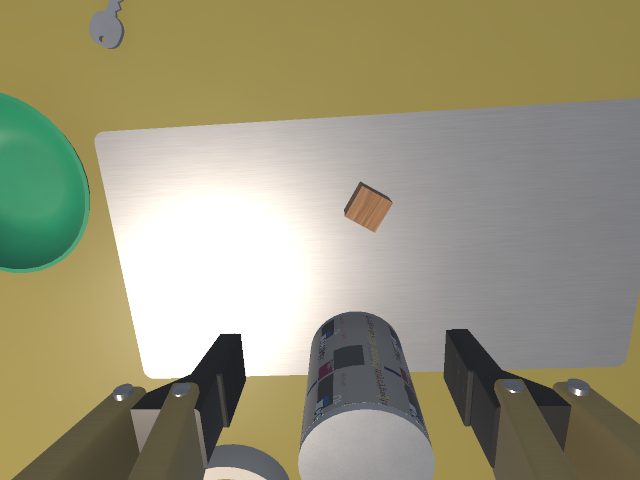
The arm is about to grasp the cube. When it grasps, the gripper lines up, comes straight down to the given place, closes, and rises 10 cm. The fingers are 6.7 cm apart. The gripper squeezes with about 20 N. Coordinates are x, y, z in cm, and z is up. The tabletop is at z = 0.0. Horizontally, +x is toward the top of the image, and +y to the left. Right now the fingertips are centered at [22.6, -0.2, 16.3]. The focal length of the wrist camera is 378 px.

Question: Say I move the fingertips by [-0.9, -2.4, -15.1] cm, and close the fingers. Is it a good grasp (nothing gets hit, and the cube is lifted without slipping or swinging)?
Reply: No

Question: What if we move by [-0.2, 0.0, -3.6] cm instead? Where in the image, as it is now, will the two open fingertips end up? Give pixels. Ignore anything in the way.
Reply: [263, 314] and [420, 310]

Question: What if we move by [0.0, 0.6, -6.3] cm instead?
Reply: [262, 284] and [397, 280]

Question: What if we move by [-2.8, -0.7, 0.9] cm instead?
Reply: [262, 445] and [465, 445]

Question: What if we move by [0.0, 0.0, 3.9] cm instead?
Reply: [205, 449] and [491, 448]

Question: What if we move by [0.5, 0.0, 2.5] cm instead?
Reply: [221, 394] and [472, 391]

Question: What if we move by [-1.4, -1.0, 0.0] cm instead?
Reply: [273, 392] and [469, 390]

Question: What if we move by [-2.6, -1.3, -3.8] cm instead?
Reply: [294, 359] and [445, 356]

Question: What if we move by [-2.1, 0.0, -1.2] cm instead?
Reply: [254, 386] and [430, 384]
